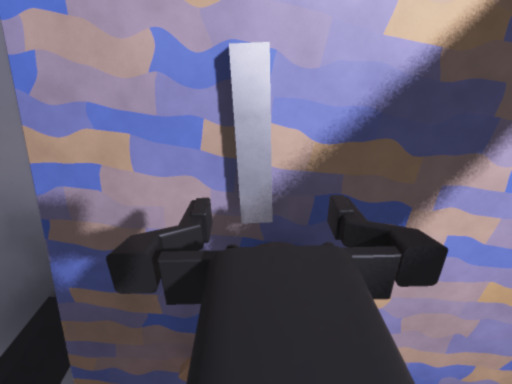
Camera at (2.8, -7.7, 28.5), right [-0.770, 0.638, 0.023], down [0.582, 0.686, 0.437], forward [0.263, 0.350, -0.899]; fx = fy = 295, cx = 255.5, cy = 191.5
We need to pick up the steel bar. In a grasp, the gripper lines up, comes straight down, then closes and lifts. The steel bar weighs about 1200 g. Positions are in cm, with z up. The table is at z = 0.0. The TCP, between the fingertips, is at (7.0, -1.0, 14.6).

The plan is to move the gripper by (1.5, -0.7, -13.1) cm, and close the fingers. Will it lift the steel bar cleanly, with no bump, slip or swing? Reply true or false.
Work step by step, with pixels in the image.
Open fingertips: (209, 146) and (276, 145)
Their height above the table: 1.4 cm
Way in: clear.
The fingers overlap it by 1.5 cm from their tips.
Width at the pads: 3.1 cm
Once gripped, the pads press on it head-on.
Weight: about 1200 g
Center of mass: (253, 140), 0.5 cm horizontally from the middle of where it's gripped
The pads can hold that.
Answer: true
